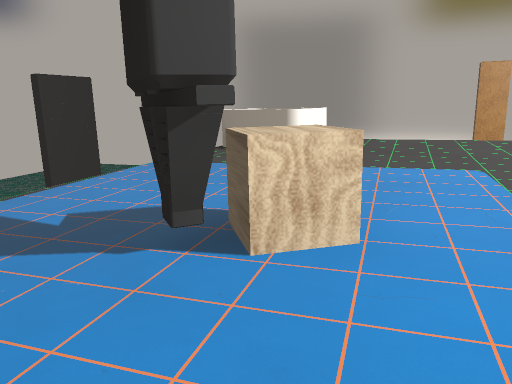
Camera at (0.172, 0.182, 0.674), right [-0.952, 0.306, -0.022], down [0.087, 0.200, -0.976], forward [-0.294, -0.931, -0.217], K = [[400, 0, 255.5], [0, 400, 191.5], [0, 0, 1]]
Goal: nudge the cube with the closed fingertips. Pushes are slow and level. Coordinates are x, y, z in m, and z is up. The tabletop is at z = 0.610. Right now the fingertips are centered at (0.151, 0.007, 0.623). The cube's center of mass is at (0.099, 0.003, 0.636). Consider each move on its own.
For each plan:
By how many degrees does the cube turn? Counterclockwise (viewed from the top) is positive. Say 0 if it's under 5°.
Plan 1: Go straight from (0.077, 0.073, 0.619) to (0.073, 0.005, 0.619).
61
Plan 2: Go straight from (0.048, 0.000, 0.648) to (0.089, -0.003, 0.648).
10
